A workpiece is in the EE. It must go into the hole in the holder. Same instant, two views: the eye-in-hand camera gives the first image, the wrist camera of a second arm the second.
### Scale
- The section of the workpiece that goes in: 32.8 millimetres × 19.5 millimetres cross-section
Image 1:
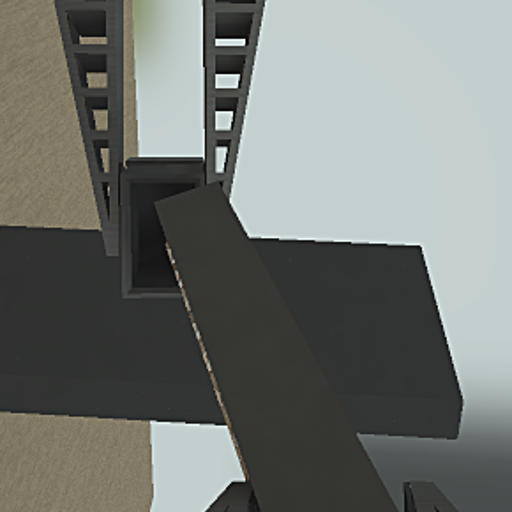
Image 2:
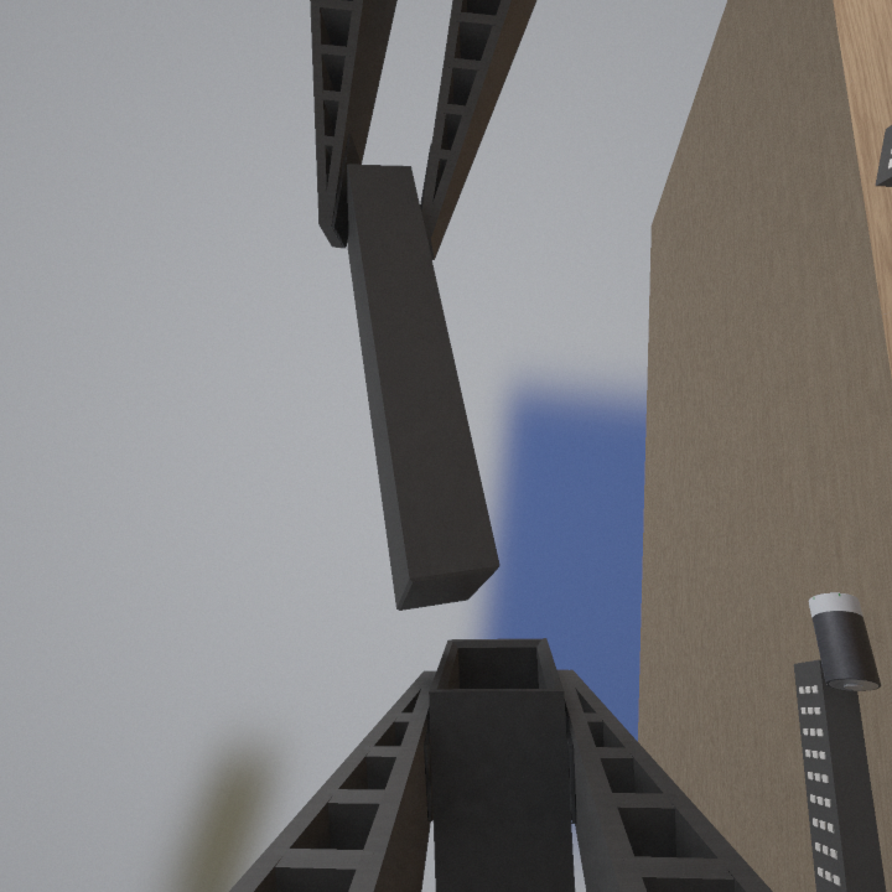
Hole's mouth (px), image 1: (163, 236)
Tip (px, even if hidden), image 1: (200, 237)
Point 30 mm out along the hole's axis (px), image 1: (160, 252)
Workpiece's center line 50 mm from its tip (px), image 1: (241, 332)
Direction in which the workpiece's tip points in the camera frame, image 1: [-0.27, -0.43, 0.86]
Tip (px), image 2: (443, 592)
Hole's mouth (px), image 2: (496, 661)
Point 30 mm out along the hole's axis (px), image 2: (490, 530)
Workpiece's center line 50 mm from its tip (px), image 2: (411, 408)
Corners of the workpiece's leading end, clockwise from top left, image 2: (412, 582), (497, 570), (467, 600), (399, 610)
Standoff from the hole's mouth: 16 mm
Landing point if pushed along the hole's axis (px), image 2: (446, 664)
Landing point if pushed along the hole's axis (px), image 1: (199, 229)
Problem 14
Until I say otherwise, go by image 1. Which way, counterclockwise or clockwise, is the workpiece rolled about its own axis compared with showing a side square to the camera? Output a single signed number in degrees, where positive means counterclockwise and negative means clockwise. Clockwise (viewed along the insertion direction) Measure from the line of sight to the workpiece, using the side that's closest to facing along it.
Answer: -5
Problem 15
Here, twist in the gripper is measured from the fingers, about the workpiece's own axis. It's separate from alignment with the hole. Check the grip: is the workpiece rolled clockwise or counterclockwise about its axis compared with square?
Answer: Counterclockwise
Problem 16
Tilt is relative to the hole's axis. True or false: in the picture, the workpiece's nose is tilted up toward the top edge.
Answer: True
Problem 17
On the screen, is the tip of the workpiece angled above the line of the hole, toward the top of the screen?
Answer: Yes
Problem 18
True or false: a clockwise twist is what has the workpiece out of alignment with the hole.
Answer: False
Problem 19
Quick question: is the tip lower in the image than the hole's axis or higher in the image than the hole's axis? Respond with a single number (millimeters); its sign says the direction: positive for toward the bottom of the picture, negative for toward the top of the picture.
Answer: -2
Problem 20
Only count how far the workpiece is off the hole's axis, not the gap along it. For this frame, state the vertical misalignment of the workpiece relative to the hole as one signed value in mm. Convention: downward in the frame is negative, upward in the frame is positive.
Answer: +2 mm
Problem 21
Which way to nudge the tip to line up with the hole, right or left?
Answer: Left
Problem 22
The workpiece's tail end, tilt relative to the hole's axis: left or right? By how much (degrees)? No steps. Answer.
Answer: Right, 10 degrees
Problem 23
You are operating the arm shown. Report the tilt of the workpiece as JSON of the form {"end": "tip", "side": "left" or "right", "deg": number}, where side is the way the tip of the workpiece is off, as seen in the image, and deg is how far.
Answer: {"end": "tip", "side": "left", "deg": 10}
